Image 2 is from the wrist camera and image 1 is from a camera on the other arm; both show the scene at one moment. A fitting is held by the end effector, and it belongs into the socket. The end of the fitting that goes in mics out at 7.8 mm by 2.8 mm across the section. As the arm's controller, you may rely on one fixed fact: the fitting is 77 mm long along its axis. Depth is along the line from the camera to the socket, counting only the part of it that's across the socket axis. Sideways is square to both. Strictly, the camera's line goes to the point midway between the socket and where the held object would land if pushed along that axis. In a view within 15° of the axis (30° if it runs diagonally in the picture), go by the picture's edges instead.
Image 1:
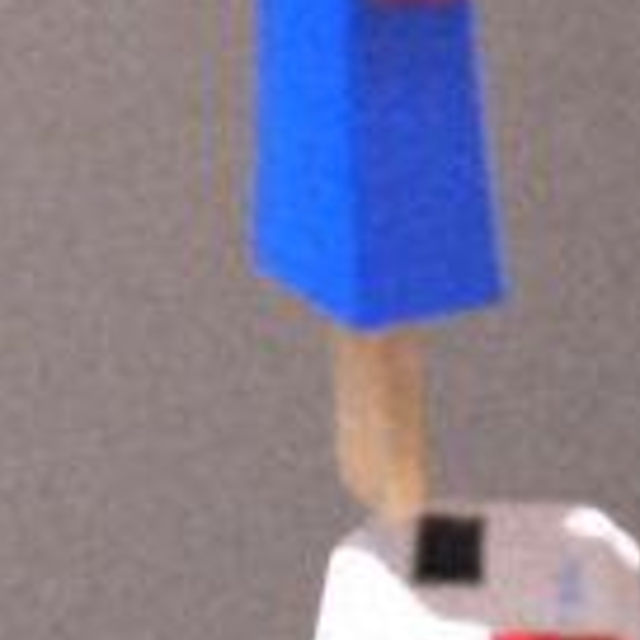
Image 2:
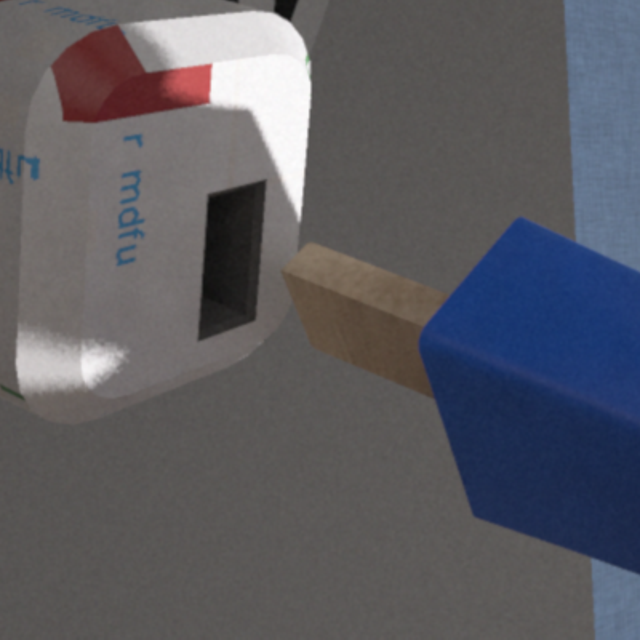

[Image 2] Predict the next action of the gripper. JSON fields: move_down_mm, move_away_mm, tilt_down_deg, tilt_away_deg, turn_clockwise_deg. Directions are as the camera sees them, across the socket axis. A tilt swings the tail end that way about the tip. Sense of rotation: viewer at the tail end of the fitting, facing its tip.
{"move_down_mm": -0.3, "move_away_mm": -5.8, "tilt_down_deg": -1, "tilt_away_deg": -3, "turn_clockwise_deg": 30}
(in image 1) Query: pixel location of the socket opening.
(449, 548)
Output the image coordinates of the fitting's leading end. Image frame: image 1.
(380, 497)
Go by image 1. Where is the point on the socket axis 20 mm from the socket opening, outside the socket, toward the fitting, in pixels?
(449, 264)
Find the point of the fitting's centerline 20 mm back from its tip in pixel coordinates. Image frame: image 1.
(368, 215)
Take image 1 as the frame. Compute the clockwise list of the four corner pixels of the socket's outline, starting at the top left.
(424, 516), (479, 517), (476, 581), (417, 581)
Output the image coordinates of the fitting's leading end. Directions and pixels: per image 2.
(309, 294)
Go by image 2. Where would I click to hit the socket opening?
(232, 259)
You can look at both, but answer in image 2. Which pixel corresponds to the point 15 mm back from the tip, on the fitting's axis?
(491, 368)
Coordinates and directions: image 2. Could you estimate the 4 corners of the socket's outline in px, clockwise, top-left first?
(212, 199), (260, 187), (251, 316), (203, 333)
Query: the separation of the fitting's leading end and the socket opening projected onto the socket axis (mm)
2
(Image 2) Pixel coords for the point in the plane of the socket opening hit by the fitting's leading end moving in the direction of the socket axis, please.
(286, 285)
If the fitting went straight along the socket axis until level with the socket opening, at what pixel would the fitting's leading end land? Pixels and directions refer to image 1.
(380, 525)
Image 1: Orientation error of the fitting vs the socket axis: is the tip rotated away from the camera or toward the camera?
toward
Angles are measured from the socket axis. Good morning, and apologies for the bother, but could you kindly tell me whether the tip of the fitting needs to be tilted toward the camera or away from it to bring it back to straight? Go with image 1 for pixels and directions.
Away
